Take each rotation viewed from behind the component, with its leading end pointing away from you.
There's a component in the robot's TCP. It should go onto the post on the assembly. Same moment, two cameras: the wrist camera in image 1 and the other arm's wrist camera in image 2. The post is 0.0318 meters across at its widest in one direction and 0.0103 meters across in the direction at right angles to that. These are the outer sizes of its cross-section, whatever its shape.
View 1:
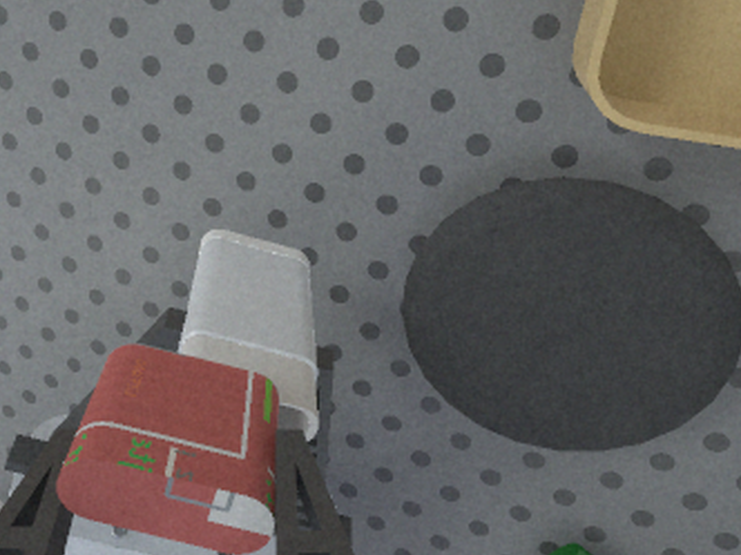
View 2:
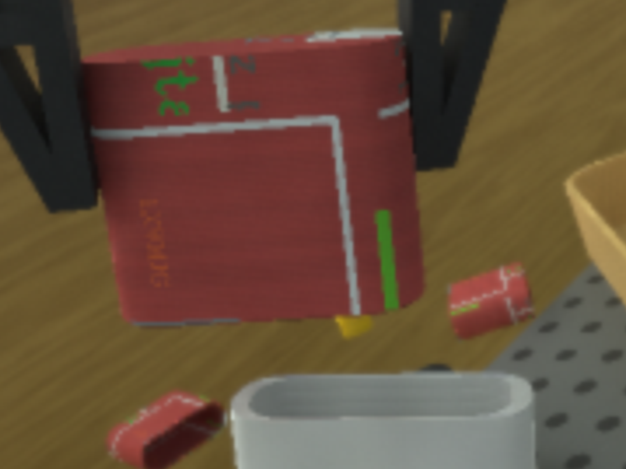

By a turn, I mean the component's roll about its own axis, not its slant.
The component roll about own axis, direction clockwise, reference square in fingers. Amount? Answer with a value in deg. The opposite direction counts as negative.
+16
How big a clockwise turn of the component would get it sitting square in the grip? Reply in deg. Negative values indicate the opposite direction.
-16
